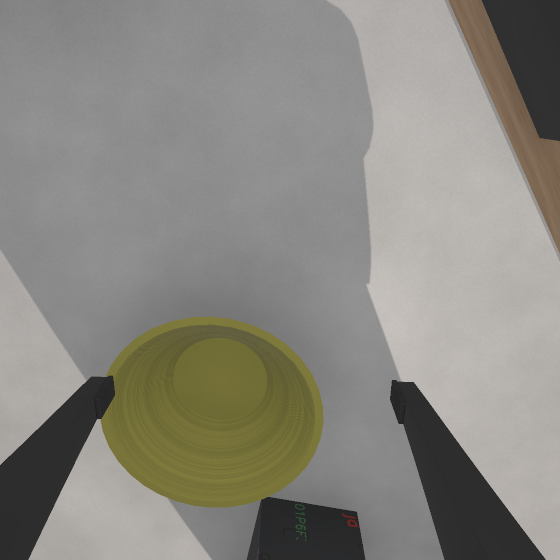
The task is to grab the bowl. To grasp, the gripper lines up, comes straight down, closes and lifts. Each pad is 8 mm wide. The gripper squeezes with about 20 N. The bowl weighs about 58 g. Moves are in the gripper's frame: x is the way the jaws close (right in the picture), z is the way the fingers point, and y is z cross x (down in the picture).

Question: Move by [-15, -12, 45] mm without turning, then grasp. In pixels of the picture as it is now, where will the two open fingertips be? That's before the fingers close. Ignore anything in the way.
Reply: [111, 308] and [340, 311]

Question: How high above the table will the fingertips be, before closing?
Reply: 10 mm

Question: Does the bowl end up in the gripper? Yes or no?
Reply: No

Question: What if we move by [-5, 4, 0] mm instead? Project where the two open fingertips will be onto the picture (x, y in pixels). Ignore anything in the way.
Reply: [103, 393] and [377, 398]

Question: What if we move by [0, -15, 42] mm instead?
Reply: [142, 304] and [375, 308]
